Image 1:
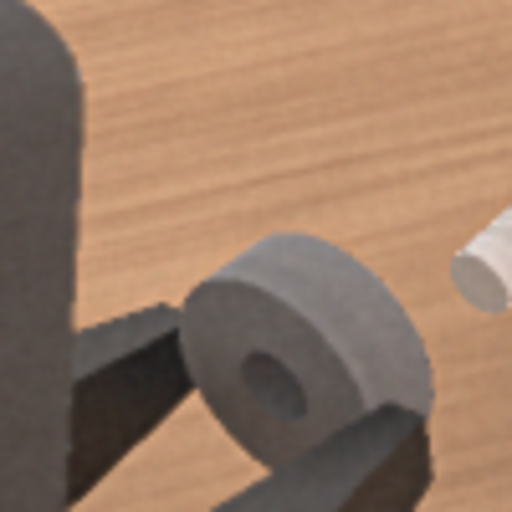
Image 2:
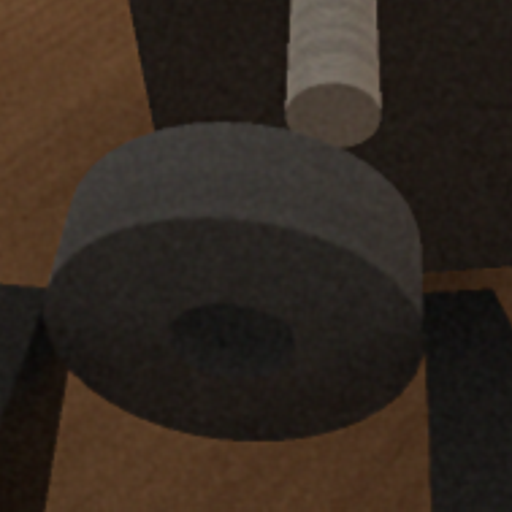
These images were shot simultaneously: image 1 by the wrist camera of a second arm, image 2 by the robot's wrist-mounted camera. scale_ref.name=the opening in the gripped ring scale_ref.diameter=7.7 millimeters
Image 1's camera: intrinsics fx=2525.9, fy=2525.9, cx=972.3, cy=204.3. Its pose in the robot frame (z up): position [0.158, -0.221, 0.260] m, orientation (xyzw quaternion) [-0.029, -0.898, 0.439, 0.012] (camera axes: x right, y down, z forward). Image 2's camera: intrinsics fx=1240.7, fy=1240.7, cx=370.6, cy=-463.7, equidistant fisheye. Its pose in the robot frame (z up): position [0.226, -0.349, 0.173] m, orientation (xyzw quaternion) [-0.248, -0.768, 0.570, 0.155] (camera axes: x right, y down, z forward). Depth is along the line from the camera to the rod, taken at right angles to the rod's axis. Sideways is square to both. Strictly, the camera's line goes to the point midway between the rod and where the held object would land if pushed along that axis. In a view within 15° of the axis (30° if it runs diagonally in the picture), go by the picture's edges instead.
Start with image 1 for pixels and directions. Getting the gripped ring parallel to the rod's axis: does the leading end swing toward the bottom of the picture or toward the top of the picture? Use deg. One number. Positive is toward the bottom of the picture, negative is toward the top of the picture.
-3

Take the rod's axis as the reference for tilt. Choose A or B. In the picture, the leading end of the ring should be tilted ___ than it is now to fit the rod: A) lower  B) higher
B

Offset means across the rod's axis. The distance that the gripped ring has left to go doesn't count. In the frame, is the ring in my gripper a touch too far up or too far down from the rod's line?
up

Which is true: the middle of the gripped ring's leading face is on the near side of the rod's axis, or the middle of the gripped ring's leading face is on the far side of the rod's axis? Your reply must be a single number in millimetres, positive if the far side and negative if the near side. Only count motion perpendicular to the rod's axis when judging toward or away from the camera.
3

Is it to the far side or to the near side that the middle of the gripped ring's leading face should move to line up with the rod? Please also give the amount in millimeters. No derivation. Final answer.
Near side, 3 mm
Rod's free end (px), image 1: [479, 284]
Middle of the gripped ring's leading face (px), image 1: [338, 337]
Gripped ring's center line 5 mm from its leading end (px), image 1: [301, 367]
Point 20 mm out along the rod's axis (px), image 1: [339, 410]
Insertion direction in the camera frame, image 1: [0.48, -0.54, 0.69]
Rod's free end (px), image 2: [333, 116]
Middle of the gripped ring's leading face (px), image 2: [243, 245]
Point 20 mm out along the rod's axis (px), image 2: [333, 334]
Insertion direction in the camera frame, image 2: [-0.02, -0.30, 0.95]
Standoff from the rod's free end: 13 mm
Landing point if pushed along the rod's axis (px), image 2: [253, 110]
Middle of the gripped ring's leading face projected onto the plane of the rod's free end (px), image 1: [429, 258]

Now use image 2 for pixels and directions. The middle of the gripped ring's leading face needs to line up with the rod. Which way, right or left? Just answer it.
Right

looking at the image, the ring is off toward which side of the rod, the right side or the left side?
the left side
